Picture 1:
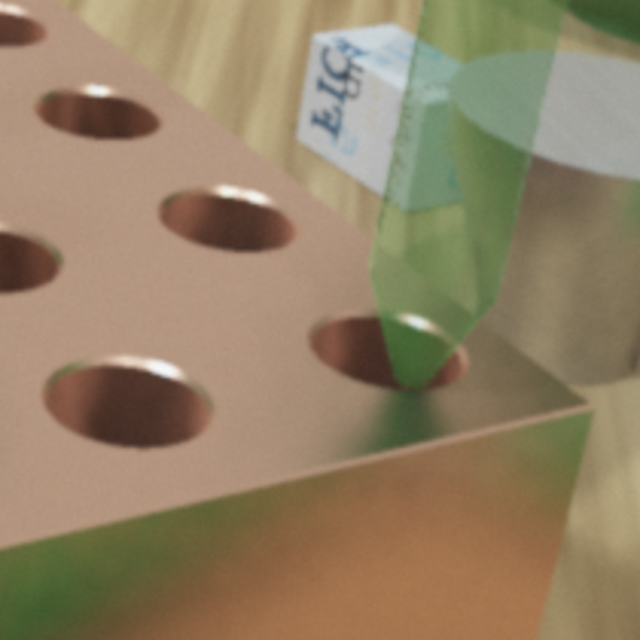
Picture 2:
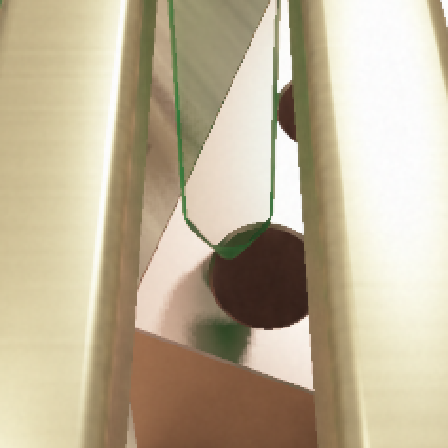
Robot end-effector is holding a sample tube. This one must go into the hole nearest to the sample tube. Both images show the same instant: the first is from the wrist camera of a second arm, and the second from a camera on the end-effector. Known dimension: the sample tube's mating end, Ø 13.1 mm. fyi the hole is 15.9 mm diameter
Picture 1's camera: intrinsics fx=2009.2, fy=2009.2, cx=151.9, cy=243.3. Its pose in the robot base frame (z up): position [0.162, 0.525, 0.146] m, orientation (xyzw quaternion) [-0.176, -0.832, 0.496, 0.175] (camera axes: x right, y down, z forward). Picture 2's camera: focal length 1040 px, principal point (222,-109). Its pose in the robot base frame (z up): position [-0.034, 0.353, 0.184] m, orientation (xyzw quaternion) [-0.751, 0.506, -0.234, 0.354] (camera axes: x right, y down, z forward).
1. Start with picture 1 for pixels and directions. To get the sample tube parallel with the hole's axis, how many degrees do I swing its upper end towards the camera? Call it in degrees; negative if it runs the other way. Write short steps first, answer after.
If it were straight, the sample tube would be seen about 61° from end-on
It's seen about 62° from end-on
Its upper end leans 62 - 61 = 1° farther from the camera, so its tip points closer to the camera
Answer: +1
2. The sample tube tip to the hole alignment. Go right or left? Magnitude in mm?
3.0 mm left
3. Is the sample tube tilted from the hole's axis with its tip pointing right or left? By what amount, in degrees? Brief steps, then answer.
Tip at (411,379)
30 mm back along its center line: (470,111)
If it were straight, that would be at (465,112)
The difference has a component of 4.5 px right
At about 10.5 px/mm, that's 4.5 / 10.5 = 0.4 mm
Its upper end leans asin(0.4 / 30) = 1° that way, so its tip points left
Answer: 1° left
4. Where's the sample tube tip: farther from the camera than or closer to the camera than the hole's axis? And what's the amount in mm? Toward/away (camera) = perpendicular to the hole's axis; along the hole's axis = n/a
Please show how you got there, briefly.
Picture 1: tip at (411,379), hole at (387,348)
Picture 2: tip at (229,249), hole at (266,273)
Let g be the gap along the axis, d the offset away from picture 1's camera, and s the offset to the right in picture 1
s ≈ 3.0 mm
In picture 1 it looks -2.7 mm out along the axis: 0.88 g + 0.47 d = -2.7
In picture 2 it looks 3.1 mm out along the axis: 0.5 g - 0.74 d - 0.46 s = 3.1
Solving: g = 0.1 mm, d = -6.0 mm
Answer: 6.0 mm closer
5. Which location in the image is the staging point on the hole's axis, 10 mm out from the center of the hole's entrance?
(404,265)
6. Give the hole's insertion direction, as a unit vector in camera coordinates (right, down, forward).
[-0.12, 0.89, 0.45]
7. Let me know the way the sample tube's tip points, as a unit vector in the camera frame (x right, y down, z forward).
[-0.13, 0.89, 0.44]
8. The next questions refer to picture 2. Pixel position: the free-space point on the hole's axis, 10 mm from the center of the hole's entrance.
(267,235)
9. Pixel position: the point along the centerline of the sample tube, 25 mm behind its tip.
(227,148)
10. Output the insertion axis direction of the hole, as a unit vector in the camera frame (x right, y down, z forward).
[0.01, 0.77, 0.64]
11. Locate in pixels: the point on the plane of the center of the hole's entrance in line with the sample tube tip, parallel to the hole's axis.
(229,250)
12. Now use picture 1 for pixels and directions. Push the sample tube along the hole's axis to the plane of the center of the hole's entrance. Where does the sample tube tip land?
(410,381)
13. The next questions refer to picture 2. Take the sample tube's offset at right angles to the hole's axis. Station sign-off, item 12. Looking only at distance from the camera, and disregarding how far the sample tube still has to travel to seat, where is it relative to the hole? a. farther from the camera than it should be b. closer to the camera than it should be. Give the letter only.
a
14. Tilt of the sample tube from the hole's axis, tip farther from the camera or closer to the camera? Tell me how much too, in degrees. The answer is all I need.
1° farther
